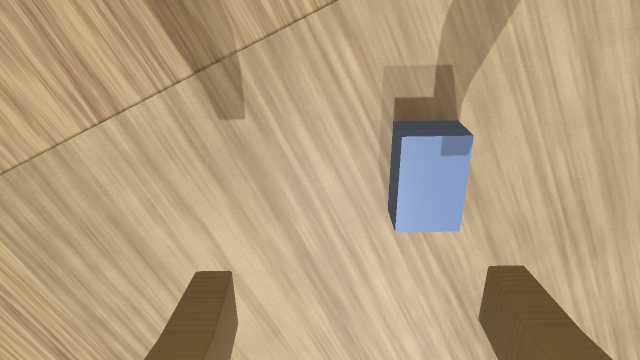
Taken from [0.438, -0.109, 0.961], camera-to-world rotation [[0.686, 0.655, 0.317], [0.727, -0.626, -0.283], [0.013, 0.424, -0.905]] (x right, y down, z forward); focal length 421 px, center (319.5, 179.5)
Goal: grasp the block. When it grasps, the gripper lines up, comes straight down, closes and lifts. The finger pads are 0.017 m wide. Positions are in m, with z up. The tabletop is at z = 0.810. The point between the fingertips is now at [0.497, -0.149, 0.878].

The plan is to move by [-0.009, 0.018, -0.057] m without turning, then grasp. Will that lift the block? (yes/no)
no

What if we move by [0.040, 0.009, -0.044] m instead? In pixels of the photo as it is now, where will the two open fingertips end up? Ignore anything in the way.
[352, 265] and [520, 262]

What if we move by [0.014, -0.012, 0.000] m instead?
[245, 352] and [476, 347]

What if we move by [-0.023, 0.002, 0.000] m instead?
[167, 238] and [434, 233]

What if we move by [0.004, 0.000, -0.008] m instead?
[252, 286] and [480, 282]

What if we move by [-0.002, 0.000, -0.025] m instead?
[245, 239] and [449, 235]
